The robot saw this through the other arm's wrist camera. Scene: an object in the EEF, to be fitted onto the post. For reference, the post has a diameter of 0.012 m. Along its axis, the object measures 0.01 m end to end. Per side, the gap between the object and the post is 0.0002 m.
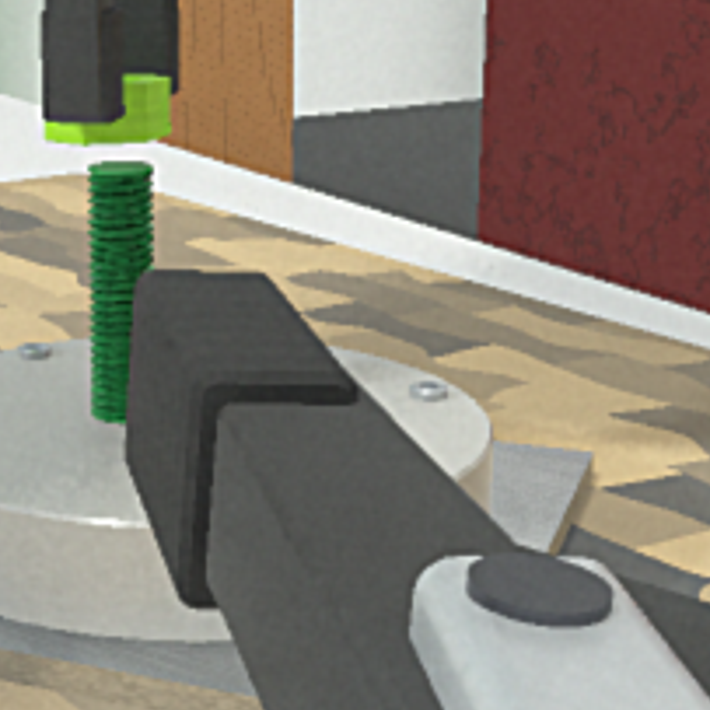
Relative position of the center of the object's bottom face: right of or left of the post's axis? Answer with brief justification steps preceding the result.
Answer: Lower end at [107, 138], post at [120, 165]
Gap along the axis ≈ 4.1 mm
Pushed straight on, it lands at [107, 161]
Its miss has a component of 12.3 px left
Scale that way ≈ 5.77 px/mm
Offset = 12.3 / 5.77 = 2.1 mm
Answer: left

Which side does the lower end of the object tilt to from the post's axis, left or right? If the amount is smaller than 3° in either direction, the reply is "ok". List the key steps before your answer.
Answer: Lower end at [107, 138]
10 mm back along its center line: [106, 81]
If it were straight, that would be at [106, 81]
The difference has a component of 0.4 px left
At about 5.78 px/mm, that's 0.4 / 5.78 = 0.1 mm
Its tail end leans asin(0.1 / 10) = 1° that way, so its lower end points right
Answer: ok
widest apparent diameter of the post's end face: 67 px
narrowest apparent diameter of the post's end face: 12 px
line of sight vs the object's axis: 83°
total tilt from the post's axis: 2°
